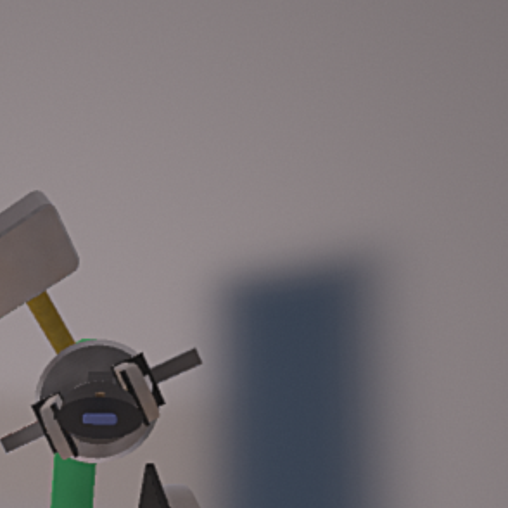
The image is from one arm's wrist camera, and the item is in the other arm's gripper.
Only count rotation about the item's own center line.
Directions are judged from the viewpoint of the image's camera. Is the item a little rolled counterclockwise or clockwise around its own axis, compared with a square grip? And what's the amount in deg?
Clockwise, 27.3°
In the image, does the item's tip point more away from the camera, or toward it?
Toward
